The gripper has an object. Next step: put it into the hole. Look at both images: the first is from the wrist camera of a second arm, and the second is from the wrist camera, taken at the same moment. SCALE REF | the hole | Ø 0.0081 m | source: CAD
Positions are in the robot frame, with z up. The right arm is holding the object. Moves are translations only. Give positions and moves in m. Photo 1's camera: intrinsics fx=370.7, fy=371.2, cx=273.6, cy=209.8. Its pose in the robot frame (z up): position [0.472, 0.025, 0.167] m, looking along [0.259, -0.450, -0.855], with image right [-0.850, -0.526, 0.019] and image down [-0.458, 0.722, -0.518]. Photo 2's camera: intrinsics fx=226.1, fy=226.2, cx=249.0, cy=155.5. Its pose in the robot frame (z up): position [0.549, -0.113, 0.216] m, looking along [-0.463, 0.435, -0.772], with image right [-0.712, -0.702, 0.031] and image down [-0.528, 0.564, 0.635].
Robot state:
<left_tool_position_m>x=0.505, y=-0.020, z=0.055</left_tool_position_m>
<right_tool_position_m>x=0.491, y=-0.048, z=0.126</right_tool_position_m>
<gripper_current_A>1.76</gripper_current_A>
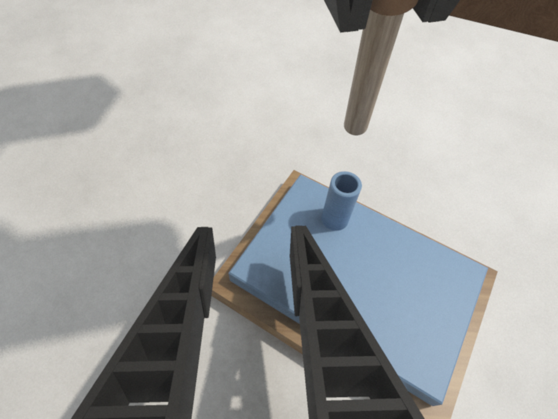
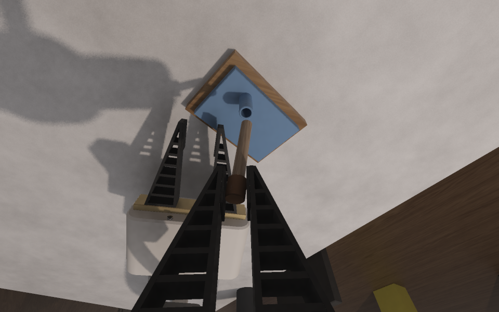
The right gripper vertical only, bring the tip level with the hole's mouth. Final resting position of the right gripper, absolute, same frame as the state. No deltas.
x=0.491, y=-0.048, z=0.102

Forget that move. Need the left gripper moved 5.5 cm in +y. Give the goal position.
x=0.505, y=0.035, z=0.055
